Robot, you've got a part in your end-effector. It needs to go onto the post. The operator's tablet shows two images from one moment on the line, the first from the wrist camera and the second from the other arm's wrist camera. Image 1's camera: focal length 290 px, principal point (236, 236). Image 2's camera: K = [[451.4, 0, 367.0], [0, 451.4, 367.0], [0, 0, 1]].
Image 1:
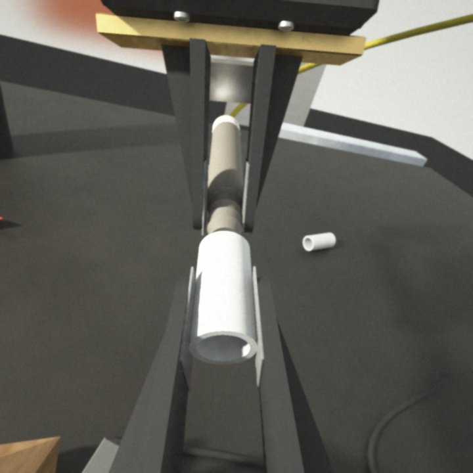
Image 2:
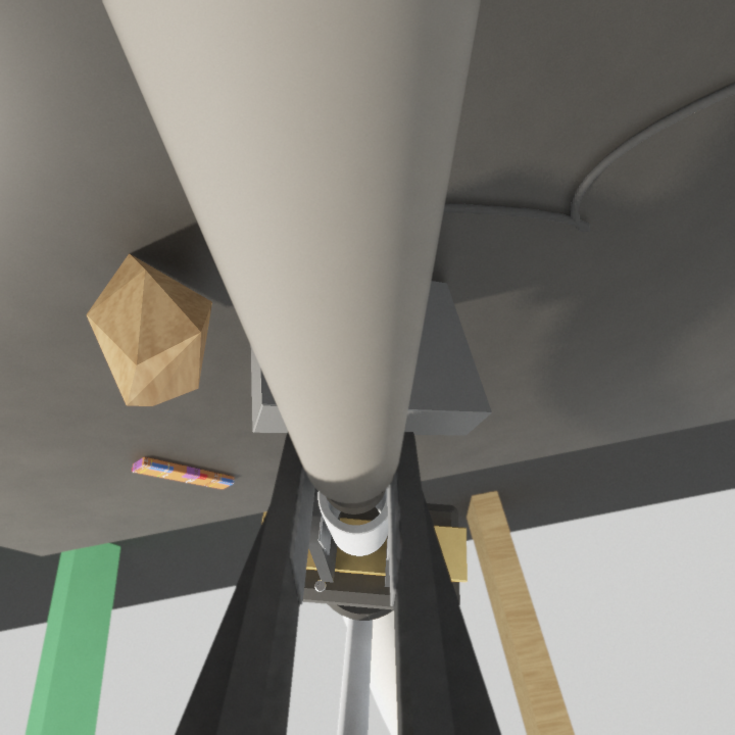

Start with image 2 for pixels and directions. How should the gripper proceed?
It's lined up and straight, so slide it straight on.
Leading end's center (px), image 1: (224, 249)
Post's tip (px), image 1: (224, 238)
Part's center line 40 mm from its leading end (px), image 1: (223, 339)
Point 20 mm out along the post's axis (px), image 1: (224, 273)
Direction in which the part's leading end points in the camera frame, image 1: [-0.02, -0.66, 0.75]
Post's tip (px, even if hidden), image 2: (355, 487)
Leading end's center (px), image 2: (356, 494)
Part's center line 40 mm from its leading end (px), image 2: (359, 522)
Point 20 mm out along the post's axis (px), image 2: (357, 505)
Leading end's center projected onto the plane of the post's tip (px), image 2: (355, 487)
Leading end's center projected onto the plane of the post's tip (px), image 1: (224, 238)
